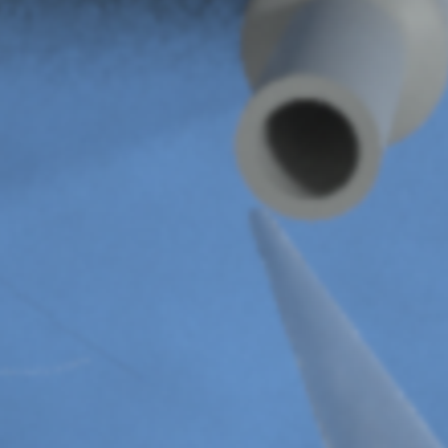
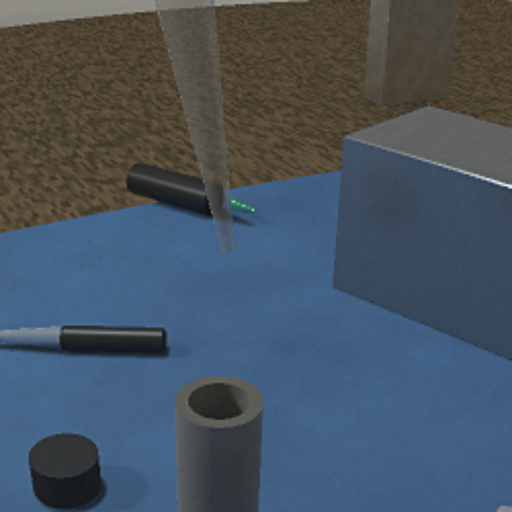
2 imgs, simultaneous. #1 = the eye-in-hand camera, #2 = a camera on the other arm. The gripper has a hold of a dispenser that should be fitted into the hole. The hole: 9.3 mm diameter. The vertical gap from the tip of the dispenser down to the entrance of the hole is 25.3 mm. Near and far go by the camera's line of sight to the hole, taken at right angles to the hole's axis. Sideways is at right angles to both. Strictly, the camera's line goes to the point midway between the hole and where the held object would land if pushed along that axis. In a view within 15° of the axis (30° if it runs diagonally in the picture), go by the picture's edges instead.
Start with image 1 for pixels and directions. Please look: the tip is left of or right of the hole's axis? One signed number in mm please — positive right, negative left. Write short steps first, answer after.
Tip at (258, 216), hole at (308, 149)
Gap along the axis ≈ 25.3 mm
Pushed straight in, it lands at (290, 138)
Its miss has a component of 21.0 px left
Scale that way ≈ 11.42 px/mm
Offset = 21.0 / 11.42 = 1.8 mm
Answer: -1.8
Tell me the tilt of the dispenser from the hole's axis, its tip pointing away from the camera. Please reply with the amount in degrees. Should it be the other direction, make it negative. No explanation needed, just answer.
-8
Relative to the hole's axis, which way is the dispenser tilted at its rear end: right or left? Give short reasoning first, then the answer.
Tip at (258, 216)
20 mm back along its center line: (332, 359)
If it were straight, that would be at (226, 291)
The difference has a component of 124.4 px right
At about 13.89 px/mm, that's 124.4 / 13.89 = 9.0 mm
Its rear end leans asin(9.0 / 20) = 27° that way, so its tip points left
Answer: right
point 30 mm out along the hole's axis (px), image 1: (272, 244)
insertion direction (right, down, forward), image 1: [0.00, -0.43, 0.90]
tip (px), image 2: (228, 251)
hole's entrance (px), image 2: (219, 400)
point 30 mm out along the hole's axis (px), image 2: (221, 213)
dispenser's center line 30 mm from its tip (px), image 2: (190, 32)
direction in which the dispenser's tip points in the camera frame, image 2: [0.17, 0.98, 0.09]
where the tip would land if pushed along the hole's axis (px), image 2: (225, 407)
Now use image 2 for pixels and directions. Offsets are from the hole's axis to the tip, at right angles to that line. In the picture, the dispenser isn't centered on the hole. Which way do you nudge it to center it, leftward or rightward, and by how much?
Leftward, 1.0 mm
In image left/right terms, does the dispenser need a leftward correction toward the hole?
Yes
